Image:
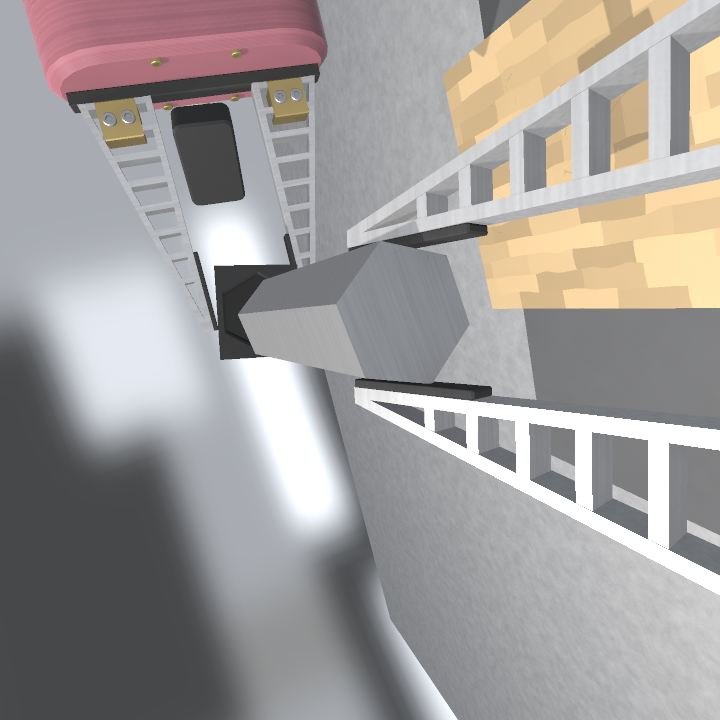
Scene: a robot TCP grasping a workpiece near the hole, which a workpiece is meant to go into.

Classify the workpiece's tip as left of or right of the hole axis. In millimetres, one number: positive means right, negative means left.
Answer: +6.4

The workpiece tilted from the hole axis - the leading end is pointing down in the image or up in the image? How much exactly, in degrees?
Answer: down, 1°

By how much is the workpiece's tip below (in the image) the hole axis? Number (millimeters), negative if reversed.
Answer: +3.5

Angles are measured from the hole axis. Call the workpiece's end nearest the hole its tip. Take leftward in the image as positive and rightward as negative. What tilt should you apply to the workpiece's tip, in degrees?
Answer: -10°

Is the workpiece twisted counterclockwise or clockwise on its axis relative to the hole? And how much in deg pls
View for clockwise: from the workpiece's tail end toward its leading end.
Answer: counterclockwise, 20°

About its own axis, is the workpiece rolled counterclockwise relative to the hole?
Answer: yes

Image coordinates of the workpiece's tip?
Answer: (279, 319)

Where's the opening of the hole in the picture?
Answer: (259, 311)

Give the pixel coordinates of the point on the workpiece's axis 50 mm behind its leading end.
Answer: (322, 318)

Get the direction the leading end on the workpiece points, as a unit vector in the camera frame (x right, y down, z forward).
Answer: [-0.42, -0.06, 0.91]

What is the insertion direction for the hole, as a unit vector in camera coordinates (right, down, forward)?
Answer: [-0.26, -0.09, 0.96]

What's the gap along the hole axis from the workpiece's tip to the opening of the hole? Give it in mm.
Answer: Can't tell exactly when looking along the axis: roughly 8 to 33 mm. A look from the side would settle it.

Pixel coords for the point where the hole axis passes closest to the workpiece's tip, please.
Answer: (264, 311)
